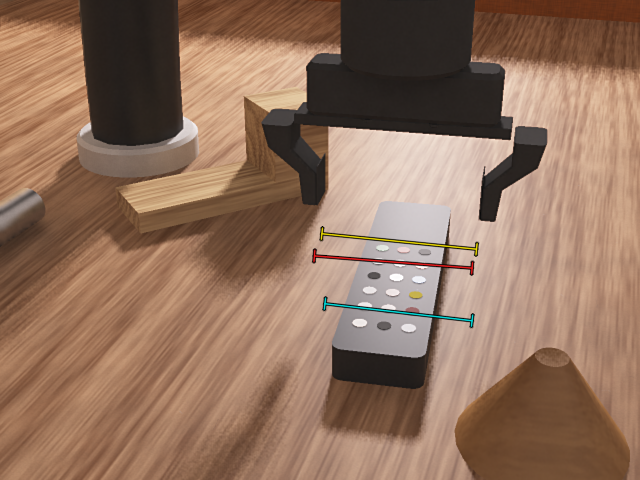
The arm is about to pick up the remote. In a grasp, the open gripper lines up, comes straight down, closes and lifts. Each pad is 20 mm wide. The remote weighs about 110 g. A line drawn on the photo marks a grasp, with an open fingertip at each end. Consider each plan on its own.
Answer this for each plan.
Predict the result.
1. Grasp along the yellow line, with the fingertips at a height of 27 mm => The fingers miss it, and close on air.
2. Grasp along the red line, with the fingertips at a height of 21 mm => The fingers miss it, and close on air.
